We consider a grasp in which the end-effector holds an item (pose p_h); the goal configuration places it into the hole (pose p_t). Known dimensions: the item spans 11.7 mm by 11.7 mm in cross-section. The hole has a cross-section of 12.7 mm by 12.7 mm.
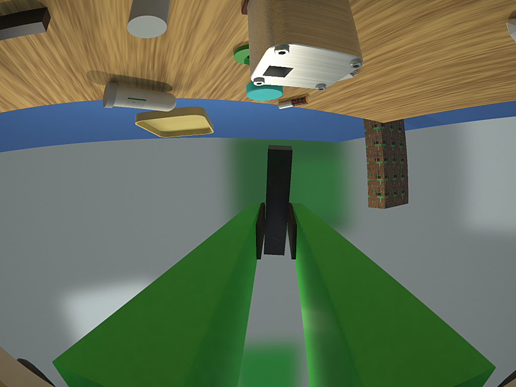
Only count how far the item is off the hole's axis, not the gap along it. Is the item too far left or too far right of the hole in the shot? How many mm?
Left, 1 mm
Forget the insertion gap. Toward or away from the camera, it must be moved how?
Toward the camera
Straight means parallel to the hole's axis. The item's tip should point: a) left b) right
a
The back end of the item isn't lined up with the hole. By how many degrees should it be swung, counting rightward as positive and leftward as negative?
+5.9°
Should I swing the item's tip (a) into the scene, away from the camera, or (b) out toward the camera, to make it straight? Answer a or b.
a
